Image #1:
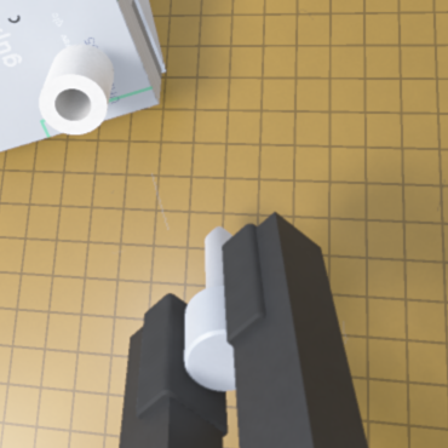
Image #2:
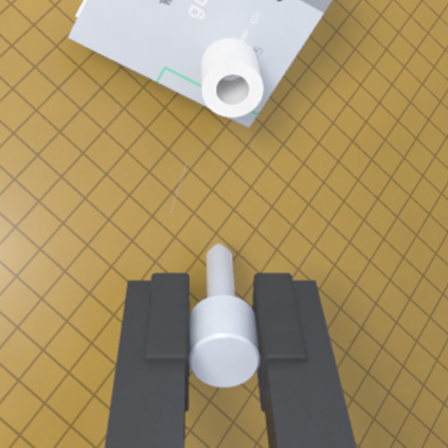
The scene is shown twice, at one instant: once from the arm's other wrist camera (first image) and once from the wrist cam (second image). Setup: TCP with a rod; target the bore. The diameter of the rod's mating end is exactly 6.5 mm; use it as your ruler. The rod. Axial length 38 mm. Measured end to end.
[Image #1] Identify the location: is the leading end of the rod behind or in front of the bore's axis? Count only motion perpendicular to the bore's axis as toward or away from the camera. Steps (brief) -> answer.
Image #1: tip at (219, 230), bore at (73, 104)
Image #2: tip at (218, 247), bore at (232, 89)
Let g be the gap along the axis, d the offset away from image #1's camera, and s the offset to the right in image #1
s ≈ 34.2 mm
In image #1 it looks 18.0 mm out along the axis: 0.5 g + 0.85 d - 0.18 s = 18.0
In image #2 it looks -8.5 mm across the axis (right is positive): -0.88 d + 0.48 s = -8.5
Solving: g = 0.2 mm, d = 28.3 mm
Answer: behind

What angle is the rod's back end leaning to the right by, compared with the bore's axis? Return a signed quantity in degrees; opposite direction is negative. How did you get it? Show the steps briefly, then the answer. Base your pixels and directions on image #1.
Tip at (219, 230)
30 mm back along its center line: (223, 331)
If it were straight, that would be at (223, 331)
The difference has a component of 0.0 px to the left
At about 5.27 px/mm, that's 0.0 / 5.27 = 0.0 mm
Its back end leans asin(0.0 / 30) = 0° that way
Answer: 0
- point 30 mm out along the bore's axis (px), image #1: (47, 188)
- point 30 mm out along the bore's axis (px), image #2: (240, 154)
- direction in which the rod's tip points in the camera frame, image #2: [0.00, -0.38, 0.92]
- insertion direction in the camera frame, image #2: [0.00, -0.38, 0.92]
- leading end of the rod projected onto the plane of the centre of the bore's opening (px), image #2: (218, 246)
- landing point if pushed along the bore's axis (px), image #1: (219, 230)

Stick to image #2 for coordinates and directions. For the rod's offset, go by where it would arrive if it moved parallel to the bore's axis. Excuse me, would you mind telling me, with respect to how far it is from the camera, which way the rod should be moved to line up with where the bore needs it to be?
Nearer the camera

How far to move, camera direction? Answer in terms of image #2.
44.1 mm toward the camera.
